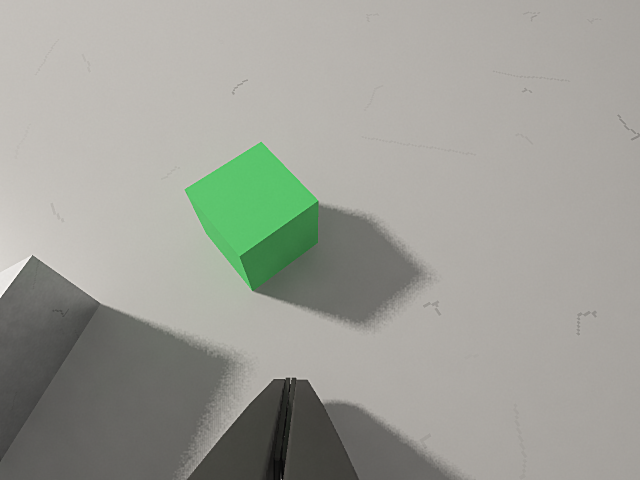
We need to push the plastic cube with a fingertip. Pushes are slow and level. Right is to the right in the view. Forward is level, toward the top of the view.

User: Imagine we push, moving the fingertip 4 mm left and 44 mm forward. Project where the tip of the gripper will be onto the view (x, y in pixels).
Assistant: (282, 221)

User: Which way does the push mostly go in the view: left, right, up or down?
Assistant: up

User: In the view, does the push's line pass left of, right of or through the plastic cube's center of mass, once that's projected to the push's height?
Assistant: Right of it

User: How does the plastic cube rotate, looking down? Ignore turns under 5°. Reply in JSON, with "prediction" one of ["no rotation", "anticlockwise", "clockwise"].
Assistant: {"prediction": "anticlockwise"}
